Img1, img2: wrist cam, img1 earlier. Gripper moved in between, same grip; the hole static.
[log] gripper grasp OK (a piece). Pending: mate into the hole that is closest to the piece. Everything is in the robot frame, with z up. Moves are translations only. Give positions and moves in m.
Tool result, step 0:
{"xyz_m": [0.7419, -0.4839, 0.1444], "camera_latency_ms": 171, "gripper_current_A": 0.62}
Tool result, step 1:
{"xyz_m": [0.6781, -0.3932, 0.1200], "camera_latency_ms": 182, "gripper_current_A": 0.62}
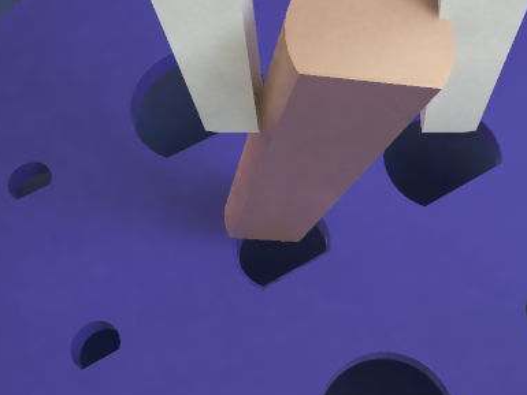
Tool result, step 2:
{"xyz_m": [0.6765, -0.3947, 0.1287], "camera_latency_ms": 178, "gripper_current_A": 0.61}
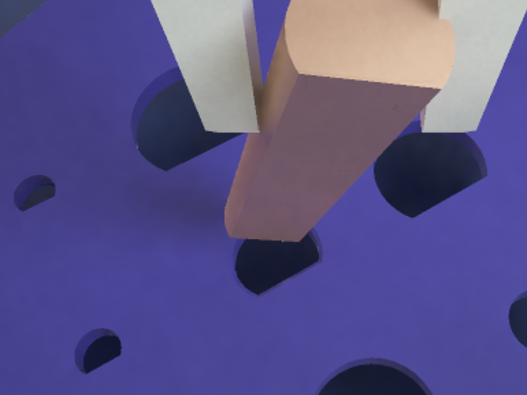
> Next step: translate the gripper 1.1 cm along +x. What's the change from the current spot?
[0.0110, 0.0000, 0.0000]

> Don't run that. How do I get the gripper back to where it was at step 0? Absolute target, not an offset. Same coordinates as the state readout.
[0.7419, -0.4839, 0.1444]
